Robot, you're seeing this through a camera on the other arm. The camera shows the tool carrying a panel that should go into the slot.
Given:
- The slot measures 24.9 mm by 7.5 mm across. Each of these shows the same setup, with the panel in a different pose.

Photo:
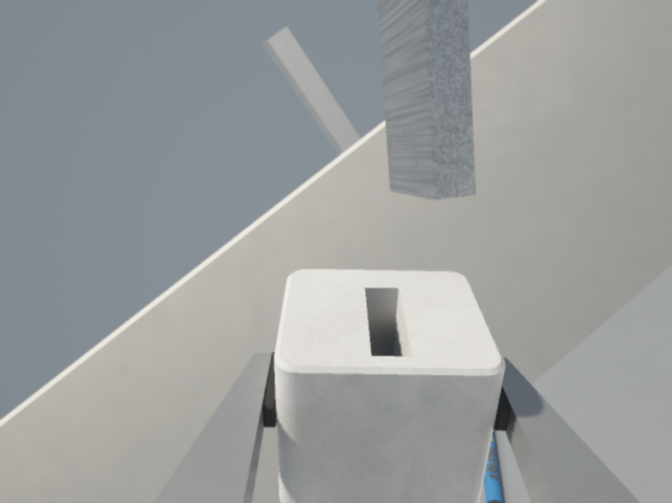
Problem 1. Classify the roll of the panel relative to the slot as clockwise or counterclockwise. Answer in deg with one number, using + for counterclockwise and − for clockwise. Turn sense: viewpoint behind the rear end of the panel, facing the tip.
11.5

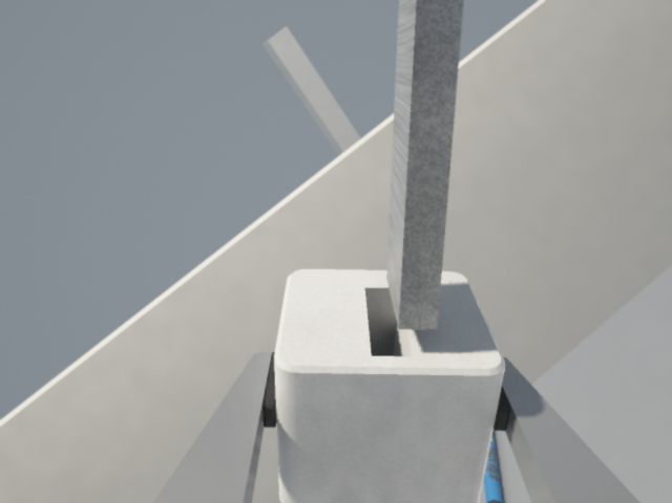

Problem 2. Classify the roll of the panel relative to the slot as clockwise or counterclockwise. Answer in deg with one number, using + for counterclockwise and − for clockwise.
0.0

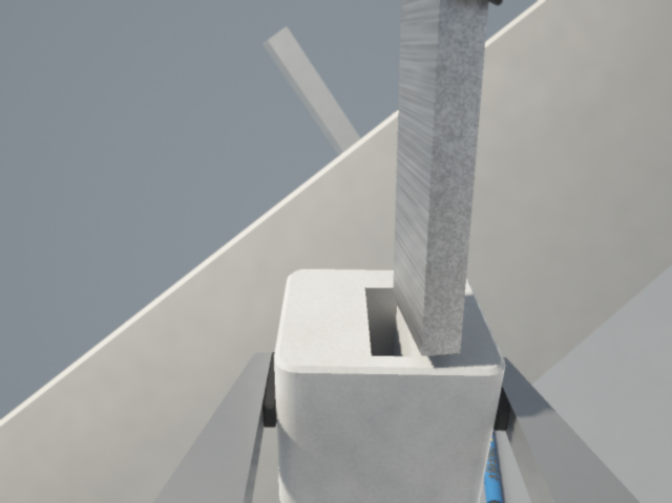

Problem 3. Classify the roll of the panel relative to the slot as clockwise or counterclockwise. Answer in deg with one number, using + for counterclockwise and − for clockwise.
6.1

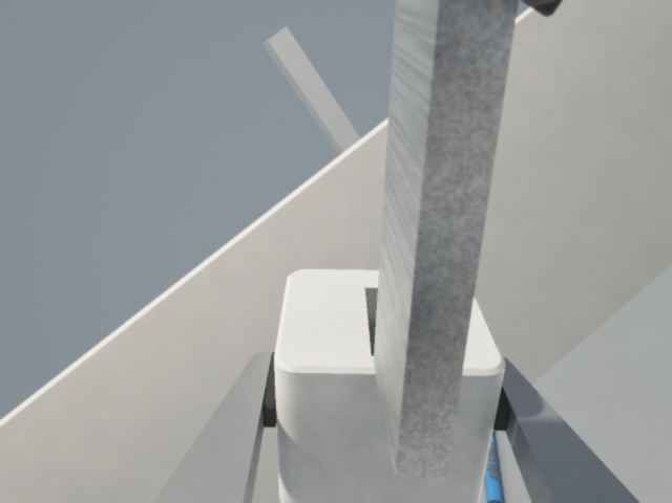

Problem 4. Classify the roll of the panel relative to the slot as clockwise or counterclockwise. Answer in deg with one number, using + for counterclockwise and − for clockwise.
3.2

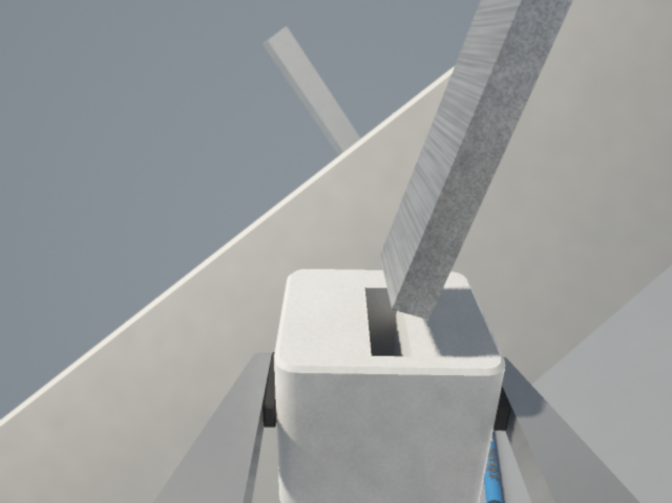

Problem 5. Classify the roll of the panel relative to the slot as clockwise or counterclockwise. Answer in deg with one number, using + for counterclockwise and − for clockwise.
0.0

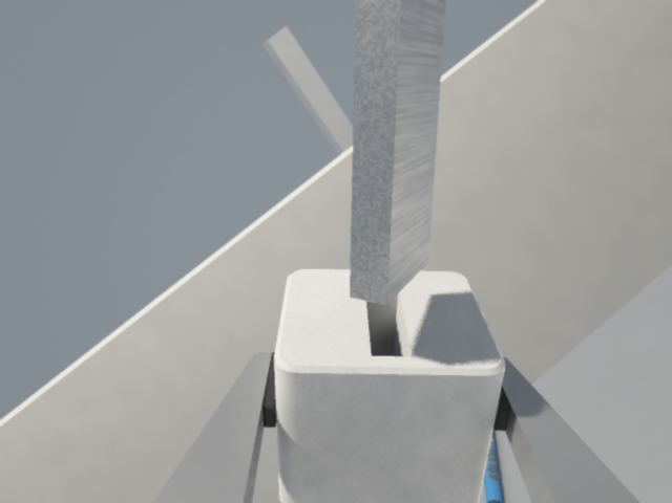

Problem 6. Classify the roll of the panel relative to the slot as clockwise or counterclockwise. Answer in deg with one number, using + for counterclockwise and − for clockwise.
-25.3
